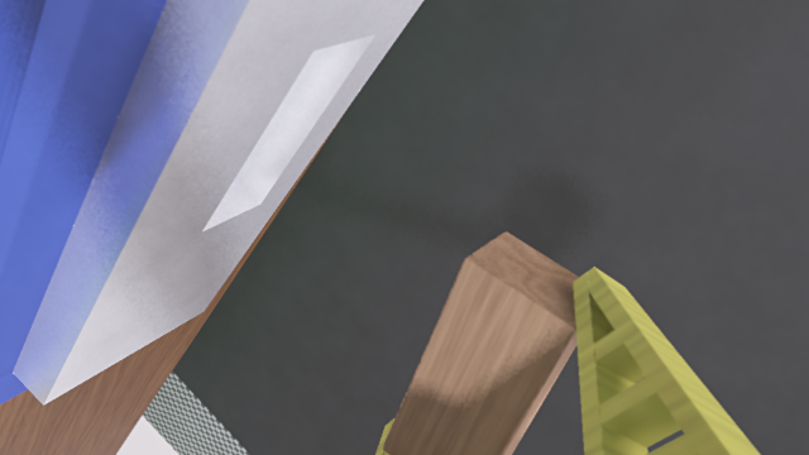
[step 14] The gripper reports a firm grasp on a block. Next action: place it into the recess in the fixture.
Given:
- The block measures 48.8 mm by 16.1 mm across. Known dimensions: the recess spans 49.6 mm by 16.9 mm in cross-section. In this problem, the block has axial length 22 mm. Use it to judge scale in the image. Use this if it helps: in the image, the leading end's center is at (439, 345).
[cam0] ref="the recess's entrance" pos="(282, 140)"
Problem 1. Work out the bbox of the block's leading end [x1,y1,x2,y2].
[382, 232, 502, 446]
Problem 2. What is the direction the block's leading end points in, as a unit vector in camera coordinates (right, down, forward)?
[-0.82, -0.54, 0.17]
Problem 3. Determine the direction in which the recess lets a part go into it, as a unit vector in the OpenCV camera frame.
[-0.66, -0.75, -0.07]
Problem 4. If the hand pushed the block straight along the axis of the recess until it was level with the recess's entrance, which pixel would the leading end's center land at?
(272, 156)
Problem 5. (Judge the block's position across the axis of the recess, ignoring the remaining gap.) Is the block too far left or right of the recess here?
left
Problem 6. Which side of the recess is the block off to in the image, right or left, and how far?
Left, 3.6 mm
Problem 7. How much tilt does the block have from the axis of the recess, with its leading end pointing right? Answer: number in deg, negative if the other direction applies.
-14
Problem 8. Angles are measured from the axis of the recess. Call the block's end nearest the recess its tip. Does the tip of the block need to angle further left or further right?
Further right
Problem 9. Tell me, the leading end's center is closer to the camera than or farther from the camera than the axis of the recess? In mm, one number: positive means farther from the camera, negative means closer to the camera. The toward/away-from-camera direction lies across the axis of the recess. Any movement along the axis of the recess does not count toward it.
3.4
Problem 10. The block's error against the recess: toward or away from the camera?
Away
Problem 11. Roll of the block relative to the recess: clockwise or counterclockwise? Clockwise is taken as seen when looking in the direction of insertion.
clockwise
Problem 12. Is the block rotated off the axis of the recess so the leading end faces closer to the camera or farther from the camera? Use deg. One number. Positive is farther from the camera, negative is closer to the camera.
15
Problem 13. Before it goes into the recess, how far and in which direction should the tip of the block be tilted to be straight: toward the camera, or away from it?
15° toward the camera
